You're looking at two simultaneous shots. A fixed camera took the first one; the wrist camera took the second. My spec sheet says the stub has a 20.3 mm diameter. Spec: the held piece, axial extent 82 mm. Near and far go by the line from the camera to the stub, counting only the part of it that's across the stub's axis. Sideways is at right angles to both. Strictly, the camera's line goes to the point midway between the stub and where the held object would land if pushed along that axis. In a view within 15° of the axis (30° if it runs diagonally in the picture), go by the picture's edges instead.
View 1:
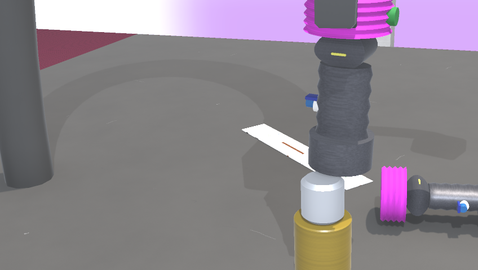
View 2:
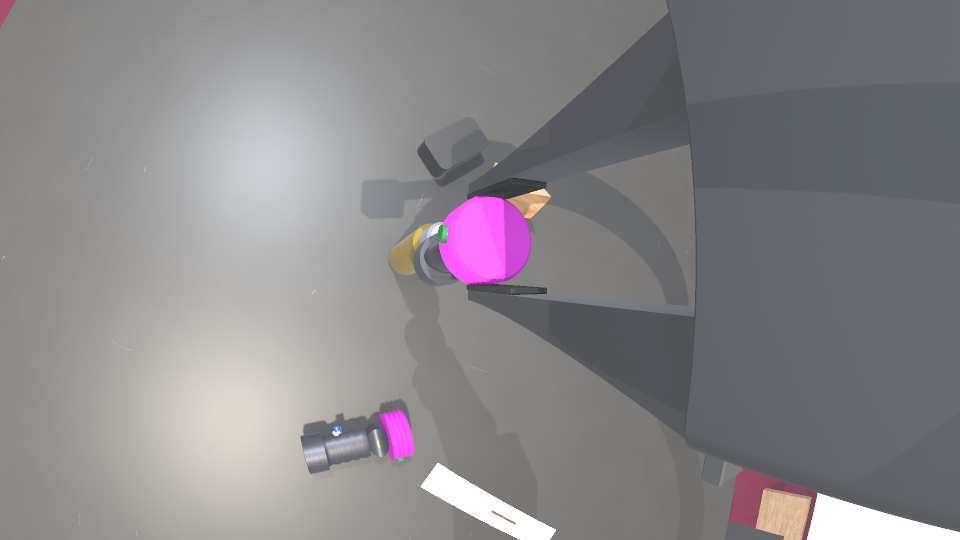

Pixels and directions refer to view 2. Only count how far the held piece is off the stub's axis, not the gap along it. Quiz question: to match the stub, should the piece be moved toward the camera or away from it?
Away from it
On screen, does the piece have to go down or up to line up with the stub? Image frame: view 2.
Up
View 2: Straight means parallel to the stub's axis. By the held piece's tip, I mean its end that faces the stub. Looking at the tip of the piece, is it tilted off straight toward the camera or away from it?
Away
